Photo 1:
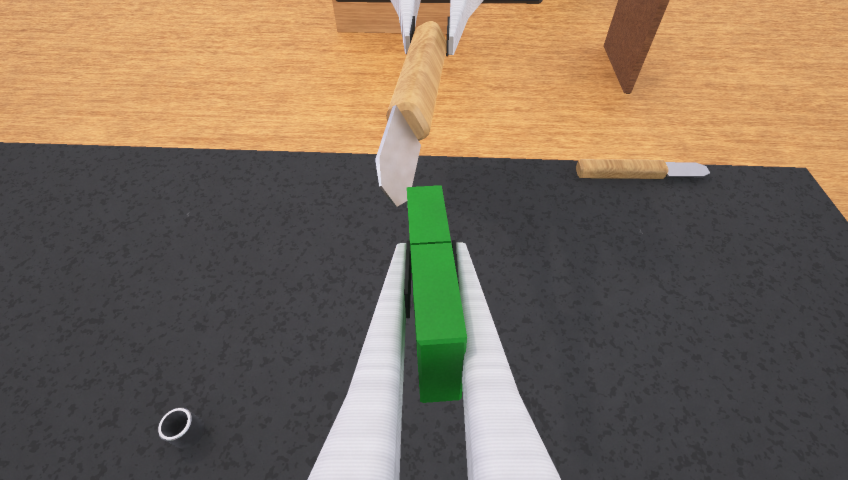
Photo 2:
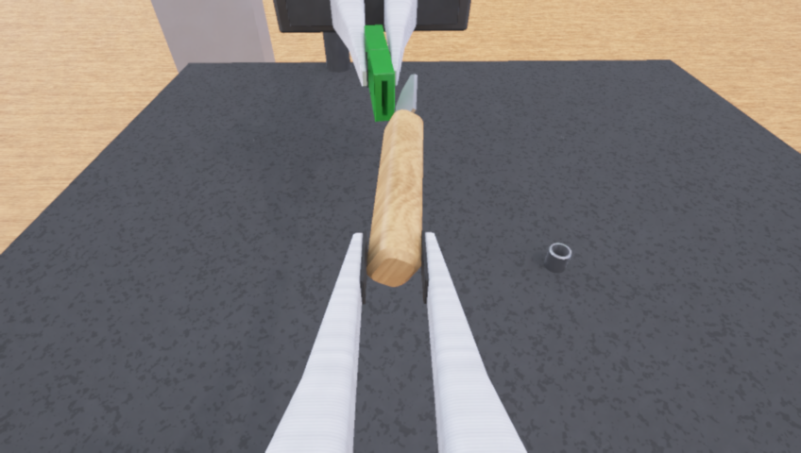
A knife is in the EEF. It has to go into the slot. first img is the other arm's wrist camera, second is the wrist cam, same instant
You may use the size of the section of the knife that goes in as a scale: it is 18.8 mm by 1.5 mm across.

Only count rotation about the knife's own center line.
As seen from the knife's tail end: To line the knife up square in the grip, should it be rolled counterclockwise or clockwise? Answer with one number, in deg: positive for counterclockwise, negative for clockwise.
28

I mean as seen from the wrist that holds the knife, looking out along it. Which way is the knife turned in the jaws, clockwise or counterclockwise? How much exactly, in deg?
Clockwise, 28 degrees

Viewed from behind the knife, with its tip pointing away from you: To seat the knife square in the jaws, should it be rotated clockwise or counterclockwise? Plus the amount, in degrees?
Counterclockwise, 28 degrees

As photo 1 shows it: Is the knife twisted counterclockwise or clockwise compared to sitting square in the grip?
Counterclockwise
